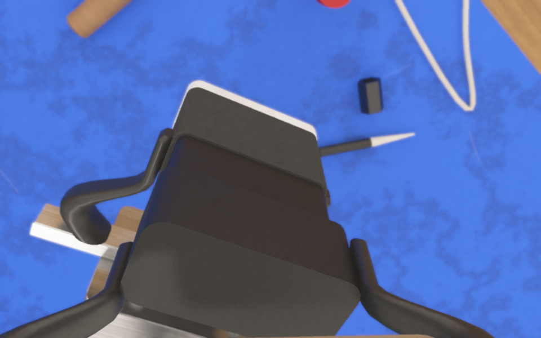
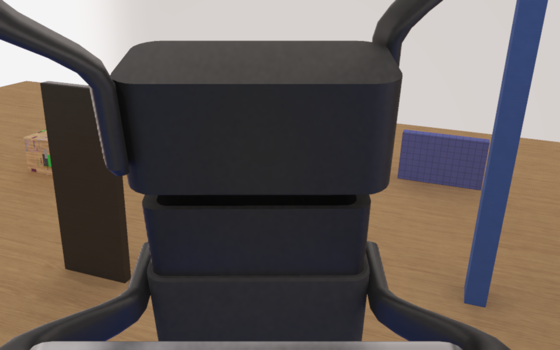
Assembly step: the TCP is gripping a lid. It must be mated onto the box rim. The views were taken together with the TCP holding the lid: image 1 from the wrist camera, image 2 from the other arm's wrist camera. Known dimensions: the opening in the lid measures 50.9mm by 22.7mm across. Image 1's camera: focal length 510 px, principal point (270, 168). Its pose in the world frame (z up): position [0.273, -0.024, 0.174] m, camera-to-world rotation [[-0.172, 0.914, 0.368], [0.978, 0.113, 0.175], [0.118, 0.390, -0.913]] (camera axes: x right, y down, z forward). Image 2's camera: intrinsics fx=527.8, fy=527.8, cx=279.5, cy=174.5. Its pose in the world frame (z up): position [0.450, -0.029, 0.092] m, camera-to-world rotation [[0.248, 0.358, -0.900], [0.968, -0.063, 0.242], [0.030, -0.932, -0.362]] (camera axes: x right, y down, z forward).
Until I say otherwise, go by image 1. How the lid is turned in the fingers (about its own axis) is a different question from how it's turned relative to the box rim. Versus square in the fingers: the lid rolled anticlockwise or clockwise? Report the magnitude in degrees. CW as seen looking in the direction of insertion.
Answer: 25° clockwise
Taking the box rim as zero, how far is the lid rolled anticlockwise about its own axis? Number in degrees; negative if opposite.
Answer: 0
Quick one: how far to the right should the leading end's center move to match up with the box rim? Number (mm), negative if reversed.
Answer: -0.8
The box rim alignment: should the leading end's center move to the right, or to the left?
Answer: Left
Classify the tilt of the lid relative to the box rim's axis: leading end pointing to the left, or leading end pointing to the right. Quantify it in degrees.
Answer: 0°
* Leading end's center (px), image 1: (244, 231)
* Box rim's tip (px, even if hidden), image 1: (241, 222)
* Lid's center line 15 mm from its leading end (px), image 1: (242, 268)
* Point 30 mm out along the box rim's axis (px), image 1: (238, 299)
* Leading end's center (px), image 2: (260, 163)
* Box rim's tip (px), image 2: (257, 182)
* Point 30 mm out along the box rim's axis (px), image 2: (254, 53)
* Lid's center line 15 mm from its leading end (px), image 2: (258, 100)
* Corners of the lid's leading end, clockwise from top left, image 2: (149, 136), (373, 136), (393, 195), (122, 196)
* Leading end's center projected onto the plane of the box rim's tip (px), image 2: (260, 181)
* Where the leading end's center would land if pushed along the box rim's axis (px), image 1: (244, 221)
